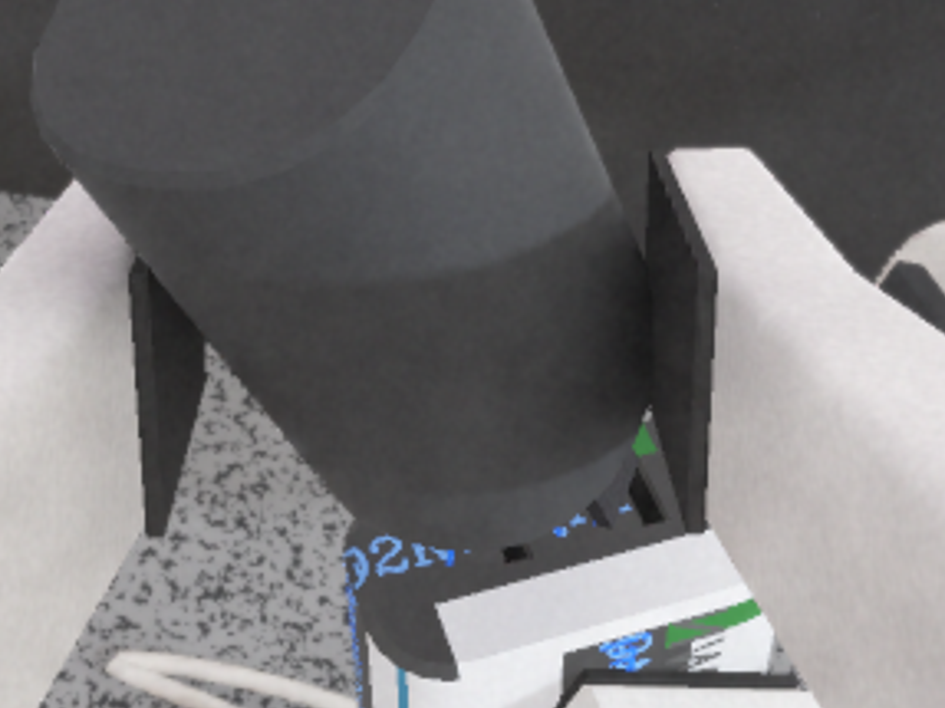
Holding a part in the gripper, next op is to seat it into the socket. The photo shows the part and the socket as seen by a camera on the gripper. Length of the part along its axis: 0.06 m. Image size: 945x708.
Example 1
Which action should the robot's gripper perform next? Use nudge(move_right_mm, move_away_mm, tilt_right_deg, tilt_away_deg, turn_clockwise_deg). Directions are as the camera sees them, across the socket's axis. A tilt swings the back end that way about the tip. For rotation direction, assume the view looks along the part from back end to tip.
nudge(2.2, 5.1, 17, 10, -43)
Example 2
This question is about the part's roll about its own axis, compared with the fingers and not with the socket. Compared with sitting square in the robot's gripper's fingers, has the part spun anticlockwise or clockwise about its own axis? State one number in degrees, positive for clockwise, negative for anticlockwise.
24
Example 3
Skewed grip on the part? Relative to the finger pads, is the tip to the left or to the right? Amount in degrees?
right, 19°
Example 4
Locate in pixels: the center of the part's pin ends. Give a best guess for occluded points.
[548, 478]
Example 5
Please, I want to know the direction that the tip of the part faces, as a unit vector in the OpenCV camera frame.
[0.34, 0.58, 0.74]
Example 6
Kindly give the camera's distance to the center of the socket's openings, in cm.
15.7 cm
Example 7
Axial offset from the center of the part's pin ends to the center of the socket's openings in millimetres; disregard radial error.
10 mm
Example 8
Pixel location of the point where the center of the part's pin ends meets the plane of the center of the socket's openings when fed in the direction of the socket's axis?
[544, 554]
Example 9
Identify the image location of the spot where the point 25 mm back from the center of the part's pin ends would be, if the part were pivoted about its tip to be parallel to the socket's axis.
[556, 261]
